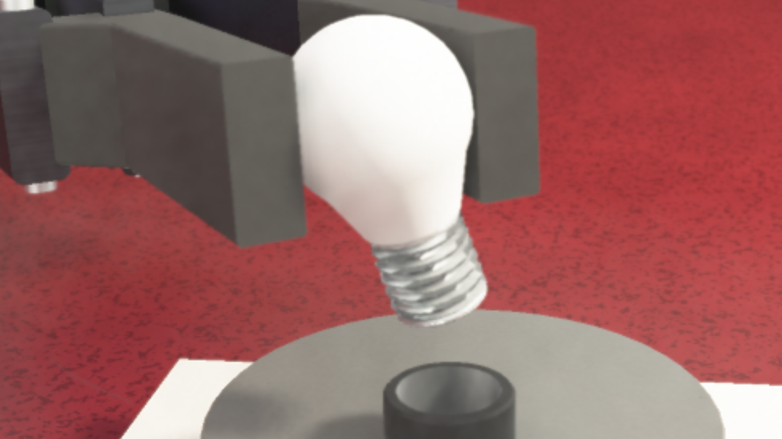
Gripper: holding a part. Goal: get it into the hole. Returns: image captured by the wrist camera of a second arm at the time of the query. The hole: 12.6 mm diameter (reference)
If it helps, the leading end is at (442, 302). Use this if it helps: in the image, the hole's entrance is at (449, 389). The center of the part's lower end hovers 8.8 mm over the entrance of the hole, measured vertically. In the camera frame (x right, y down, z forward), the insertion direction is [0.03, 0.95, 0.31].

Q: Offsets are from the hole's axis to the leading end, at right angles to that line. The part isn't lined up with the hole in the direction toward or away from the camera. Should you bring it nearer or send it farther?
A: Nearer
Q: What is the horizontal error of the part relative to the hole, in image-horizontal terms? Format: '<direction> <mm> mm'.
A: left 0.6 mm
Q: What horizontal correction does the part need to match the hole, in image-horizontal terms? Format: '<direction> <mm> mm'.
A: right 0.6 mm
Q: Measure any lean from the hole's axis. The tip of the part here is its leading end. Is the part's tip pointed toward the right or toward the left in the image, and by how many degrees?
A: Toward the right, 16°
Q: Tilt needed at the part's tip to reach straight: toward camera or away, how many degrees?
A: Toward, 7°
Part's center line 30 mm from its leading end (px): (361, 81)
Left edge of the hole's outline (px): (396, 390)
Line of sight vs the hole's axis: 63°
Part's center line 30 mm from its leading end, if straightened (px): (437, 60)
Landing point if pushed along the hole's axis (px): (443, 368)
